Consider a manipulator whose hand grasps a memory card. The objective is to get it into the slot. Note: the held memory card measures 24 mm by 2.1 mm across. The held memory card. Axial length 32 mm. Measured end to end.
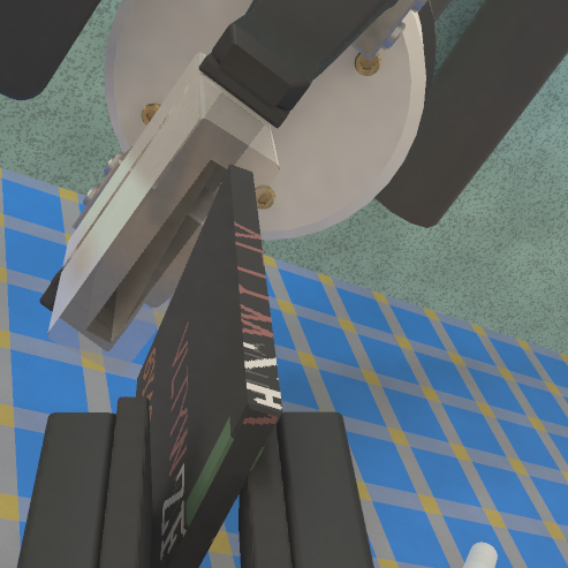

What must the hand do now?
Turn the memory card 13° clockwise, as seen from its tail end. Move the memory card 3.3 mm left and 6.7 mm away from the camera. Then guide it straight in.
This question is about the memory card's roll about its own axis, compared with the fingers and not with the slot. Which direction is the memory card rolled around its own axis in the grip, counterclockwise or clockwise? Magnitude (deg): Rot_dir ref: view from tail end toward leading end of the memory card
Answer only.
Clockwise, 21°
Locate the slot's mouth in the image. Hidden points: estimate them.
x=158, y=256
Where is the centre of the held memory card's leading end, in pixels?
x=191, y=280
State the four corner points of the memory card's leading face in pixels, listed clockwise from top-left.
x=229, y=162, x=252, y=170, x=157, y=383, x=137, y=377
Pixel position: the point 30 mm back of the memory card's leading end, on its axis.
x=189, y=529
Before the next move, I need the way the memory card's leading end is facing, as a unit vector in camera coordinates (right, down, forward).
[-0.01, -0.52, 0.85]
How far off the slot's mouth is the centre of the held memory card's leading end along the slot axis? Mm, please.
16.5 mm
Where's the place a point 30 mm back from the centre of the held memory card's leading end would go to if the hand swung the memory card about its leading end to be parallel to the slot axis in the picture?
x=195, y=523
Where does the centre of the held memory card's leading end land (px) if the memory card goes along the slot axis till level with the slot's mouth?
x=190, y=201
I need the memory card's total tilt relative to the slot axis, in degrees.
1°
